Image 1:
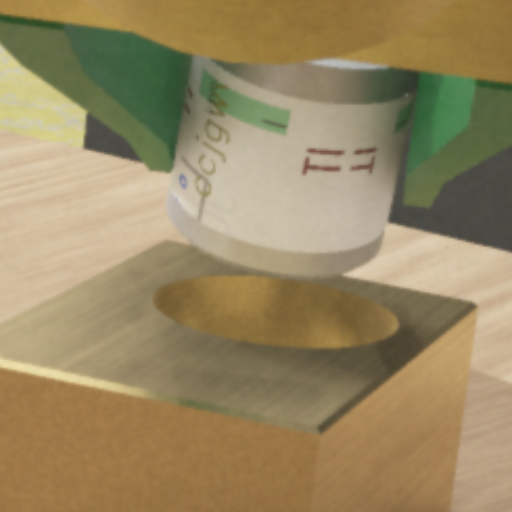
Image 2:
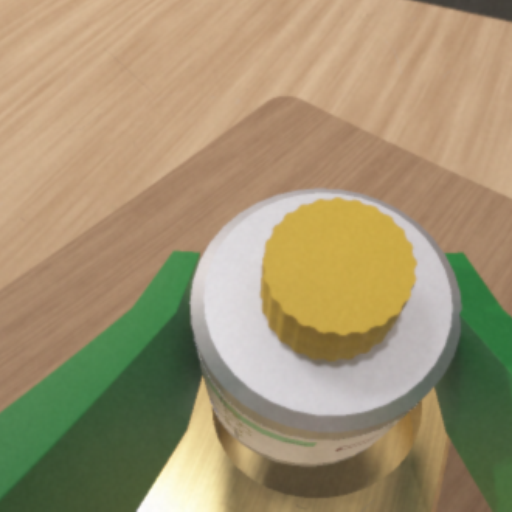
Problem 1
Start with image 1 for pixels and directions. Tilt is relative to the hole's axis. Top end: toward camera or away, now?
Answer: toward

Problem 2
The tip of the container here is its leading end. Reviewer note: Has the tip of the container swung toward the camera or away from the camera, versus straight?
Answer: The tip has swung 12° away from the camera.

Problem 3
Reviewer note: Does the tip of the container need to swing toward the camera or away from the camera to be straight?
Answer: The tip needs to swing 12° toward the camera.

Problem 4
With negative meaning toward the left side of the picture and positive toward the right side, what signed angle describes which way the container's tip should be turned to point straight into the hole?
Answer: +4°

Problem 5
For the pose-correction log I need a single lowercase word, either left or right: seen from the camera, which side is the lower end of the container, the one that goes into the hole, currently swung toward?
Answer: left

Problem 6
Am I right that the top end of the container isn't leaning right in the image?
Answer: No

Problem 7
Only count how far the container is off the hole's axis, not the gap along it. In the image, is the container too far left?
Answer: Yes
